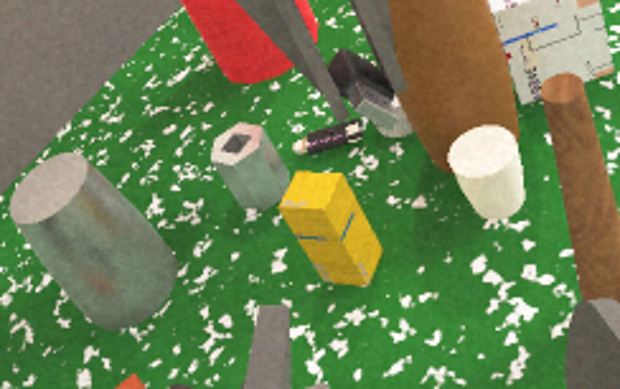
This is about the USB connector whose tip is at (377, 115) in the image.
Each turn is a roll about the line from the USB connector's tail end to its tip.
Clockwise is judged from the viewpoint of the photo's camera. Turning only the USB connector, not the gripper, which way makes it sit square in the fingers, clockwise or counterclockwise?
Clockwise
